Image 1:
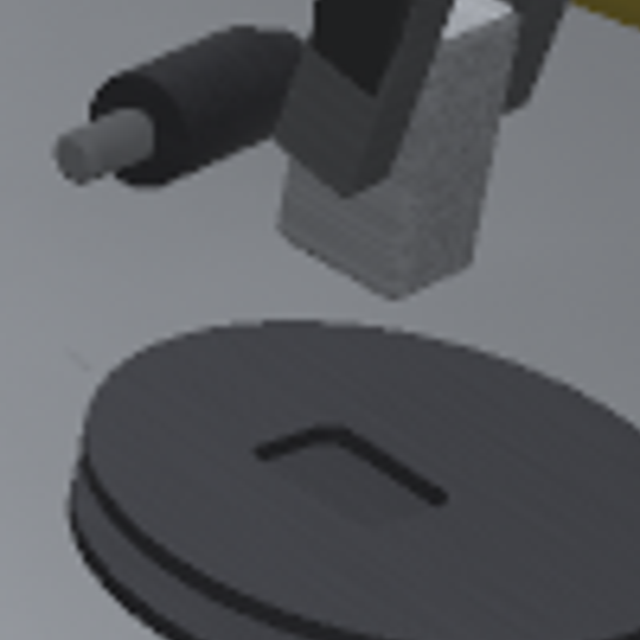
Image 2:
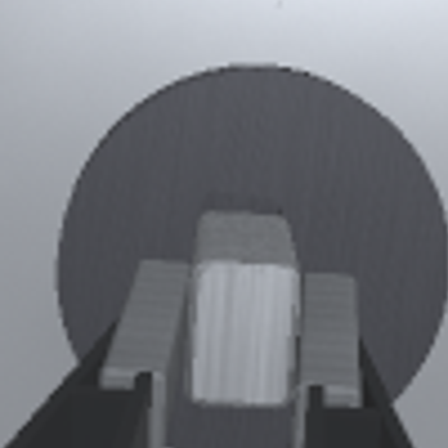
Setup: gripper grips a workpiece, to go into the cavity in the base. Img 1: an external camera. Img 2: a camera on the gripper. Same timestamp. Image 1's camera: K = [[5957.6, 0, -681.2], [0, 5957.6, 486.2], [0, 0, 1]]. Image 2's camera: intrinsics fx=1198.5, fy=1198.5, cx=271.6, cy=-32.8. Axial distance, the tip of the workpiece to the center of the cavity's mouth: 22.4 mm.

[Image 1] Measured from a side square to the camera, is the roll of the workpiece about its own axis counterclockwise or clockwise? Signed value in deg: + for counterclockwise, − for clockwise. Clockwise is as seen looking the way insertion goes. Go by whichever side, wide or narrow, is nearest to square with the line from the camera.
-36
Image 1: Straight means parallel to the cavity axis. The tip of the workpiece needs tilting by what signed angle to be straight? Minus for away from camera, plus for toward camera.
+4°
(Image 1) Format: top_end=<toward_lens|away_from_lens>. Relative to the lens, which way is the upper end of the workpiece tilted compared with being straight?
top_end=toward_lens
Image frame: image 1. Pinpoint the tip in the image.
(372, 253)
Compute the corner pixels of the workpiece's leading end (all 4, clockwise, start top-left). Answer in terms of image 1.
(279, 237), (352, 204), (465, 269), (392, 303)
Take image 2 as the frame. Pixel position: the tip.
(240, 271)
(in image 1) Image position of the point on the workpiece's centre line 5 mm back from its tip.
(381, 205)
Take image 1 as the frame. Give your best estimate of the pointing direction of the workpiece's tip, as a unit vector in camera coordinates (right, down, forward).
[-0.06, 0.83, 0.56]
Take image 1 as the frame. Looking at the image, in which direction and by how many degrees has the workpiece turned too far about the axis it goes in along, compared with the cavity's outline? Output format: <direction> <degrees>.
counterclockwise 4
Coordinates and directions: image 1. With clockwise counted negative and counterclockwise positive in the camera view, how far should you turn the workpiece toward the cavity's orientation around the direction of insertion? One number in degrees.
-4°
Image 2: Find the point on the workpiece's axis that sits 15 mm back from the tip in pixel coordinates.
(241, 305)
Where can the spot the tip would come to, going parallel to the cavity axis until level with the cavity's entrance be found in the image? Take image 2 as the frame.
(226, 231)
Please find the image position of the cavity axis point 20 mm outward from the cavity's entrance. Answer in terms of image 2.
(248, 285)
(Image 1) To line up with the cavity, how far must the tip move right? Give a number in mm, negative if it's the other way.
2.7
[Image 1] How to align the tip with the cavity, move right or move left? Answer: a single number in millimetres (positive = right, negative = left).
2.7
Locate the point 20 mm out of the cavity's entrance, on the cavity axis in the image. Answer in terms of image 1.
(396, 283)
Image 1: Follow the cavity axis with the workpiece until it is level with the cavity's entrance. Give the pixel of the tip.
(321, 467)
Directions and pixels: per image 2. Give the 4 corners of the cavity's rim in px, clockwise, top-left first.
(200, 189), (283, 198), (269, 305), (186, 297)
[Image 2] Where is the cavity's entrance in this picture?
(235, 248)
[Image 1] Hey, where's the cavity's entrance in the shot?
(350, 474)
